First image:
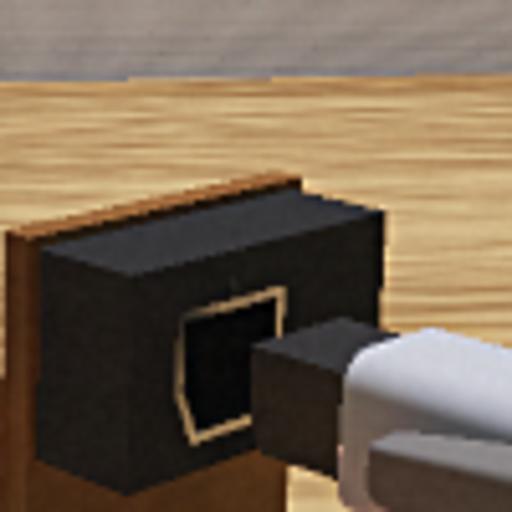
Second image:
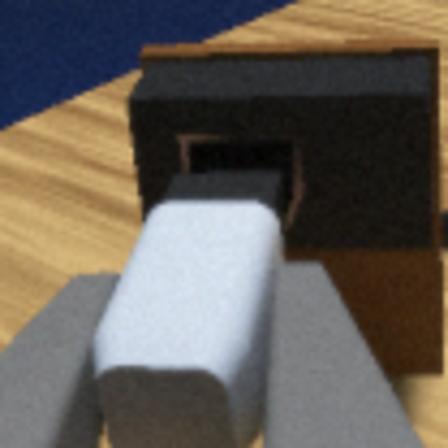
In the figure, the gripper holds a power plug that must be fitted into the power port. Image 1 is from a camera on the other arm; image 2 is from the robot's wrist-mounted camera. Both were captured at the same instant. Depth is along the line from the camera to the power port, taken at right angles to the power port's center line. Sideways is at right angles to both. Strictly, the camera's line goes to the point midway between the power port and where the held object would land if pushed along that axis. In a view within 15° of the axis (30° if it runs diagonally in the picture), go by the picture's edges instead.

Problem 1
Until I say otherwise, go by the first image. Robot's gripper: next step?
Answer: It's lined up and straight, so push it straight in.
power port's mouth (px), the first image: (230, 366)
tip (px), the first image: (293, 386)
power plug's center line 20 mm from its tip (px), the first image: (423, 428)
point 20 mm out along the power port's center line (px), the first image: (351, 405)
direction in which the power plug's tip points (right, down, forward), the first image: [-0.69, -0.20, 0.70]
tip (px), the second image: (232, 213)
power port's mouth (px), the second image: (243, 183)
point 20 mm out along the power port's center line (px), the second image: (224, 241)
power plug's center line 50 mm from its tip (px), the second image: (171, 404)
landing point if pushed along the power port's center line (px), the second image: (242, 183)
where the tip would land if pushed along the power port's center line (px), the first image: (229, 366)
